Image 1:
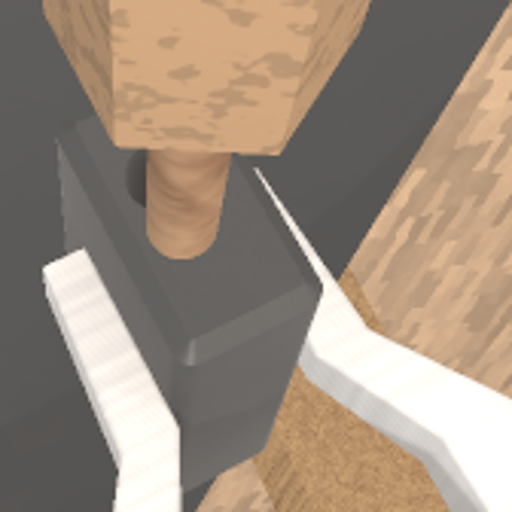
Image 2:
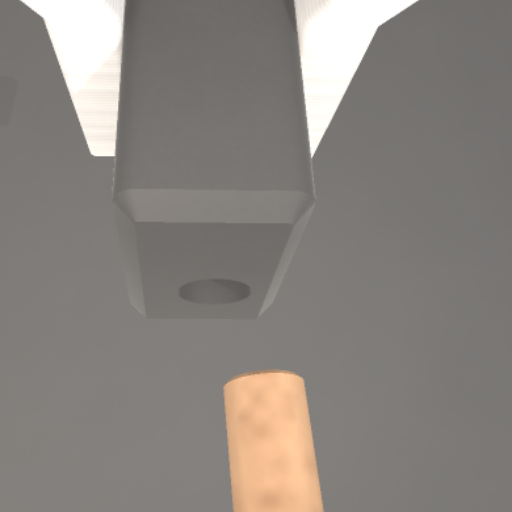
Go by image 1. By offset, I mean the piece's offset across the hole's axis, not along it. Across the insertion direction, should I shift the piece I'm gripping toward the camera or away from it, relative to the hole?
I should shift it away from the camera.

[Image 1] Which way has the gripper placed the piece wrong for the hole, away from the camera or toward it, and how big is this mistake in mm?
Toward the camera, 11.4 mm.

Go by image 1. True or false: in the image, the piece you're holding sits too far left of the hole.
False

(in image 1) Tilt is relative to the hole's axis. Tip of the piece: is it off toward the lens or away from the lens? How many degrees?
Away from the lens, 5°
